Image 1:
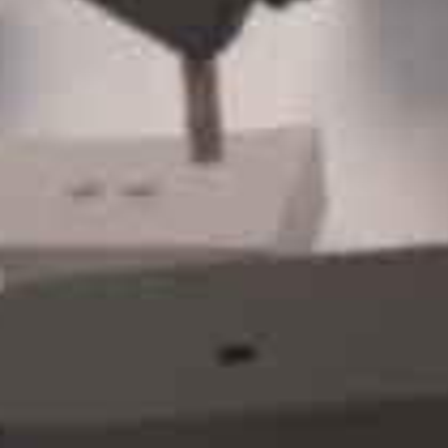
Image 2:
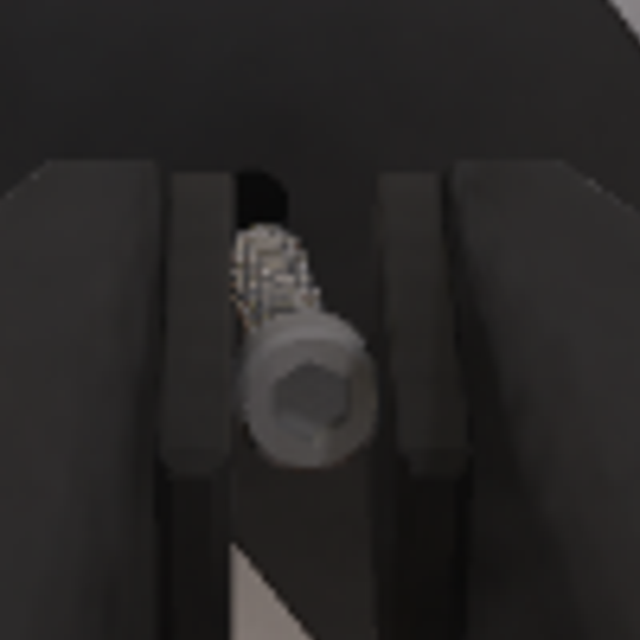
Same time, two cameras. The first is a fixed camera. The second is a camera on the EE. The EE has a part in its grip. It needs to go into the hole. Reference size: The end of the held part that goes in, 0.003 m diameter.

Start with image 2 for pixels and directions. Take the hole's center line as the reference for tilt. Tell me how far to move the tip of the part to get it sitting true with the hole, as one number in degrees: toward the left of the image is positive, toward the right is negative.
-2°
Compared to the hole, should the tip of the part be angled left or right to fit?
Right.
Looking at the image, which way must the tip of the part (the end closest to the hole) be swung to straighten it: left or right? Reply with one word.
right
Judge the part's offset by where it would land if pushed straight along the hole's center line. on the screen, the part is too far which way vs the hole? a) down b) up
b
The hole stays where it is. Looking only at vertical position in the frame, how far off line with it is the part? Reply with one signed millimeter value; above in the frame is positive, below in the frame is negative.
+1.0 mm
